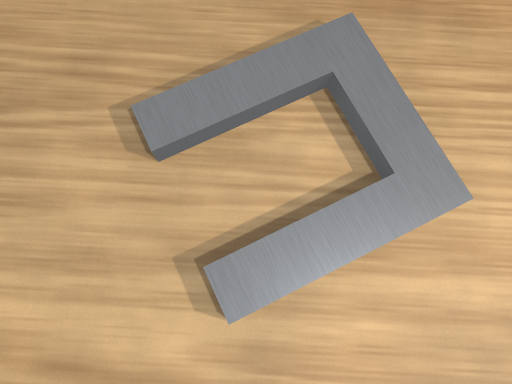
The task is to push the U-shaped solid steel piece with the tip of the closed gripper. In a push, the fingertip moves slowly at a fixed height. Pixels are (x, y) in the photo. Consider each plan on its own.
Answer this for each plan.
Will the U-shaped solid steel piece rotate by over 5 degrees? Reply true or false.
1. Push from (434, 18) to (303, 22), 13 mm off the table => true
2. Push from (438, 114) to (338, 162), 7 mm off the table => true
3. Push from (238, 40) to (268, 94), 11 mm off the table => false
